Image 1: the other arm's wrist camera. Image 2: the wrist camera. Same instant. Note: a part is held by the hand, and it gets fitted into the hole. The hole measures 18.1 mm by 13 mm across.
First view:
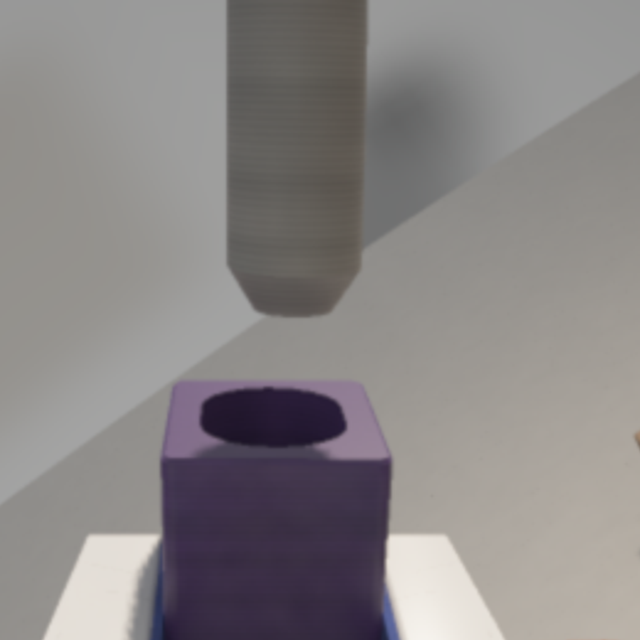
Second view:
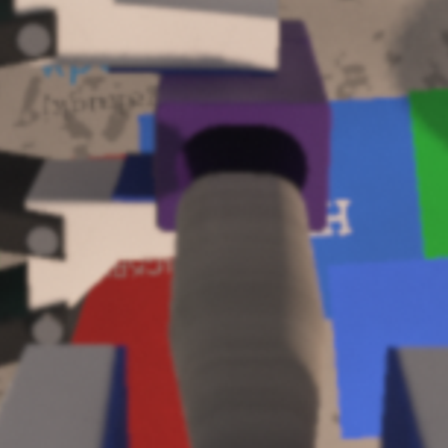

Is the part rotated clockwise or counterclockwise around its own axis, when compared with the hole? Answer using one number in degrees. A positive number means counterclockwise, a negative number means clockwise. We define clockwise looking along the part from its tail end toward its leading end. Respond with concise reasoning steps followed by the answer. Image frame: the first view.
Across its leading end, its midline runs from [252, 304] to [331, 305]
Matched to the hole, that would run from [252, 304] to [331, 305]
So it's rolled about 0°
Answer: 0
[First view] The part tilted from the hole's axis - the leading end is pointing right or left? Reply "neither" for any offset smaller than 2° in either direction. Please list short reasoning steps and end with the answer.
Leading end at [292, 305]
20 mm back along its center line: [294, 74]
If it were straight, that would be at [294, 74]
The difference has a component of 0.0 px right
At about 12.13 px/mm, that's 0.0 / 12.13 = 0.0 mm
Its tail end leans asin(0.0 / 20) = 0° that way
Answer: neither
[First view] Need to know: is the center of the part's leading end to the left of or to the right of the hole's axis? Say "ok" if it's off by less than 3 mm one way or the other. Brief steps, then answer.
Leading end at [292, 305], hole at [272, 414]
Gap along the axis ≈ 10.1 mm
Pushed straight in, it lands at [290, 416]
Its miss has a component of 17.6 px right
Scale that way ≈ 11.2 px/mm
Offset = 17.6 / 11.2 = 1.6 mm
Answer: ok
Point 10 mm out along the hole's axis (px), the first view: [273, 305]
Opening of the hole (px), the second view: [242, 169]
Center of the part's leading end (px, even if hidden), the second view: [240, 205]
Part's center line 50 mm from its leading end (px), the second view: [250, 387]
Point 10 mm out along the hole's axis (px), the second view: [243, 194]
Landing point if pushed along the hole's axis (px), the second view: [239, 180]
